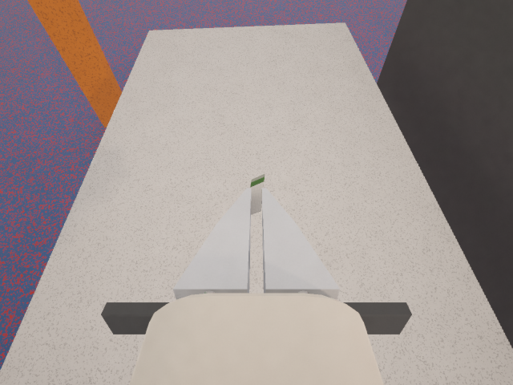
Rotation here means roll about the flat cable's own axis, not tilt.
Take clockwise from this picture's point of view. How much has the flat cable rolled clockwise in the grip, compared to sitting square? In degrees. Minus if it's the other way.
-30
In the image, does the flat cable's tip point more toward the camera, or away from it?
away
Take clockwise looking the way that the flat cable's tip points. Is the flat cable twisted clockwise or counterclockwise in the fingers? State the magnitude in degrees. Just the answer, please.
counterclockwise, 30°
